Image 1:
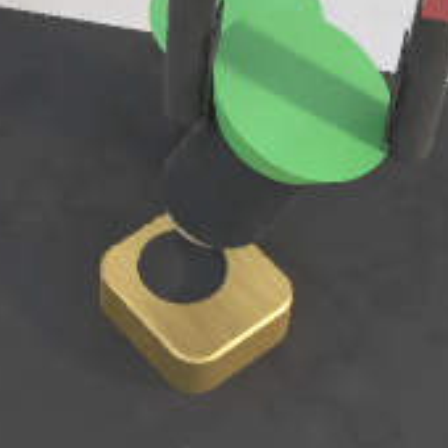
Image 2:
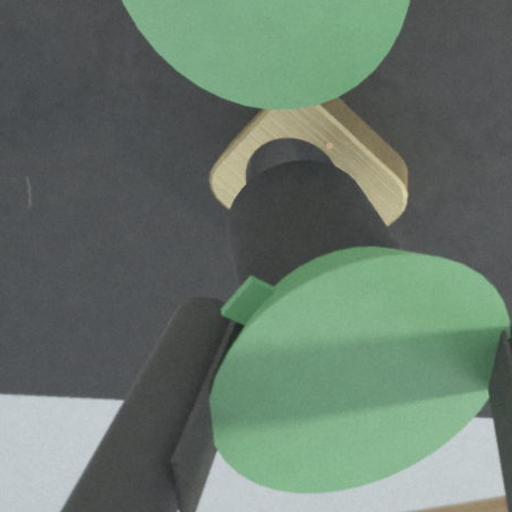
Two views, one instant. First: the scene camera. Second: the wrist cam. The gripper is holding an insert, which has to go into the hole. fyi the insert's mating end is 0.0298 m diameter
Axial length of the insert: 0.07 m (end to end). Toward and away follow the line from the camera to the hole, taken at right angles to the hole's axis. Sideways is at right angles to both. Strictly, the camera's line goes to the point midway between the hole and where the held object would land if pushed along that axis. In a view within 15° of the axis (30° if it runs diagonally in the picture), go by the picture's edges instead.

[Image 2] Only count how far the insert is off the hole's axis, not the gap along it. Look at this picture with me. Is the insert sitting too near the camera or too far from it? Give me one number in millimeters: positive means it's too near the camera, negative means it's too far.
+5.9 mm

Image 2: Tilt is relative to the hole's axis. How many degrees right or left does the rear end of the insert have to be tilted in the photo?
20.6° left.

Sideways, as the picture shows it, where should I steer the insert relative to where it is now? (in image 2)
Further left

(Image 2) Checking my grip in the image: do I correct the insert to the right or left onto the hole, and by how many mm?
Left, 3.5 mm
